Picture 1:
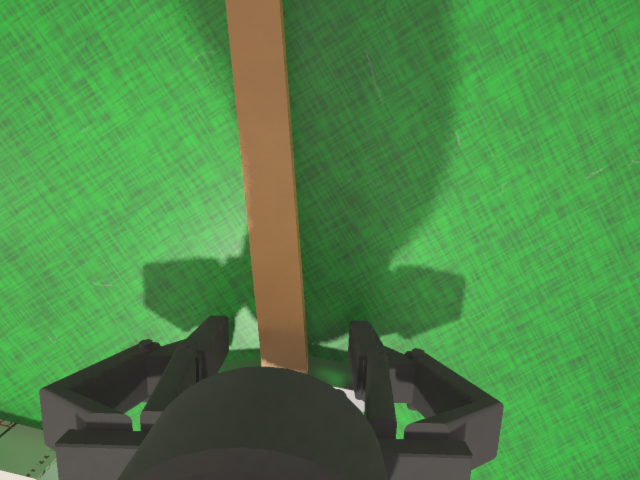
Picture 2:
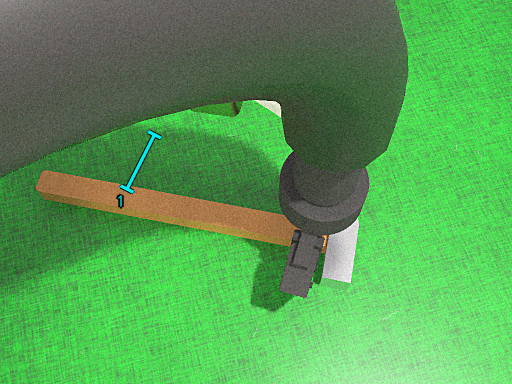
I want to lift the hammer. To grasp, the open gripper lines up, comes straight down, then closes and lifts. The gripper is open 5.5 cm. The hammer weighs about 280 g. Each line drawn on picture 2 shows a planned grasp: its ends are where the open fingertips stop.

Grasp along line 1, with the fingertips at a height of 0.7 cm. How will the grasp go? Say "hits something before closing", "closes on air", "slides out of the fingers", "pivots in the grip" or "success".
hits something before closing

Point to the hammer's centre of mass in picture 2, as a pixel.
(315, 238)
